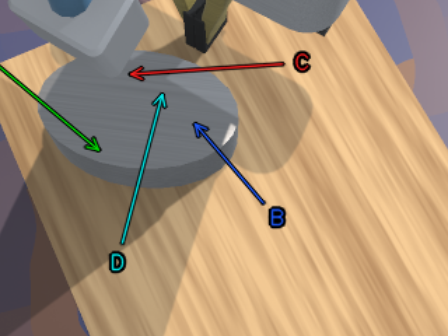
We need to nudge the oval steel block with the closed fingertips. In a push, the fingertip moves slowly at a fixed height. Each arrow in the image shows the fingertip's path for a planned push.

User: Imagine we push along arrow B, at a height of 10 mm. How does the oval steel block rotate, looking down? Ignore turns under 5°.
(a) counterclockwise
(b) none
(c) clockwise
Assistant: a
